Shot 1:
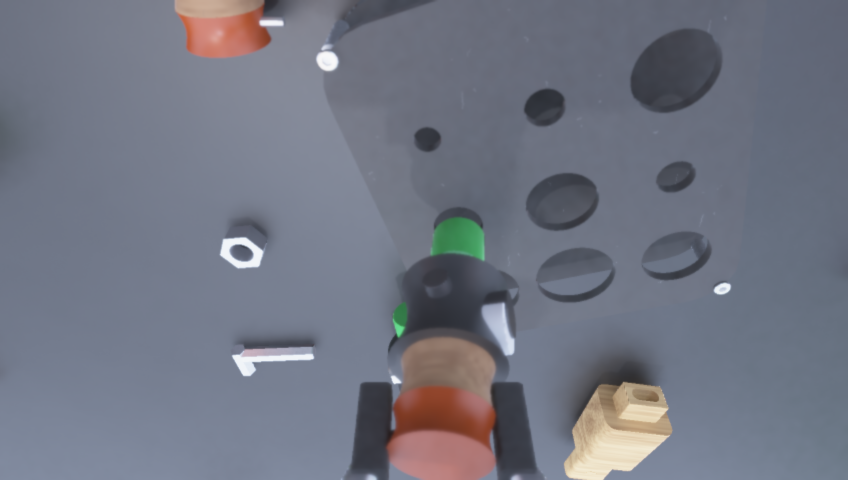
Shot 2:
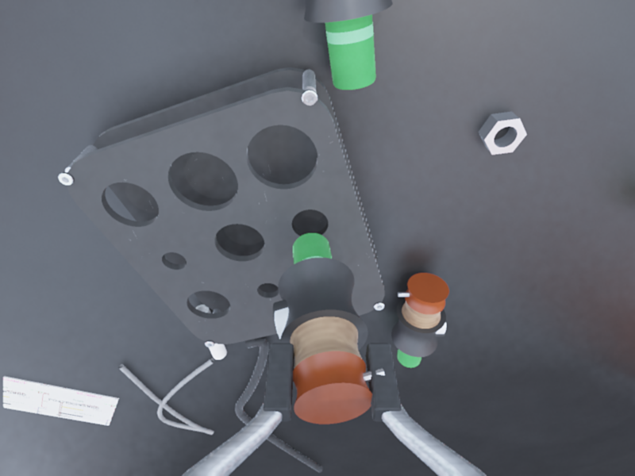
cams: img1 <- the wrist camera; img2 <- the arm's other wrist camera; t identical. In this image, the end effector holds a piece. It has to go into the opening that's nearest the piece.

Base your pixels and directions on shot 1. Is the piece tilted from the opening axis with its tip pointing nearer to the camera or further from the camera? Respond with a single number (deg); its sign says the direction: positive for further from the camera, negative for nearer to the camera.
-1
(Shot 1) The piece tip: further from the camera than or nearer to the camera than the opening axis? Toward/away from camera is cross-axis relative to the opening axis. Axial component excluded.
nearer
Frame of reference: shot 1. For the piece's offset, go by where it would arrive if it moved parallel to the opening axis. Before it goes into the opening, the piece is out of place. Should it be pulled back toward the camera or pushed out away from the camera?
Pushed out
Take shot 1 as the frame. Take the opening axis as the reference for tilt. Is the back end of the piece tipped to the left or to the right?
left
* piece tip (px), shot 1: (459, 236)
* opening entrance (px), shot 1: (458, 226)
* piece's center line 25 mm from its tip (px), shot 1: (454, 293)
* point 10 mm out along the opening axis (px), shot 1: (458, 246)
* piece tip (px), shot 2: (310, 246)
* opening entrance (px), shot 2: (310, 224)
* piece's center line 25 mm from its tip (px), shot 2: (316, 287)
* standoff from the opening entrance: 10.4 mm
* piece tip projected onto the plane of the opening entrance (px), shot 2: (310, 232)
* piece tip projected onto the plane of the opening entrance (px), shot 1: (458, 216)
